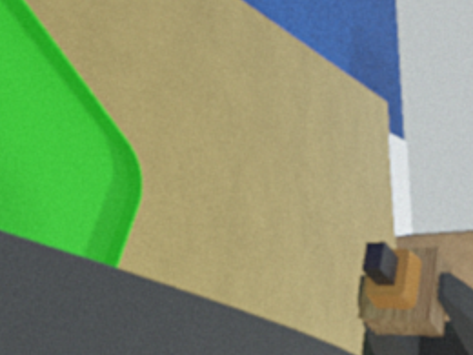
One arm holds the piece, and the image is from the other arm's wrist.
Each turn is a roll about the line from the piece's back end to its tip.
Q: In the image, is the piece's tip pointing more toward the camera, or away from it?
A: Toward
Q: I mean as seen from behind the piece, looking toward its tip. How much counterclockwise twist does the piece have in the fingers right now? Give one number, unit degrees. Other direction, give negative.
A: 3
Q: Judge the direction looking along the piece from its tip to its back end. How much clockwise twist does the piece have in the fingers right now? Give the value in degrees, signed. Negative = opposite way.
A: 3
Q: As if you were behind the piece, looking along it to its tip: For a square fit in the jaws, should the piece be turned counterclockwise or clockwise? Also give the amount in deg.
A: Clockwise, 3°
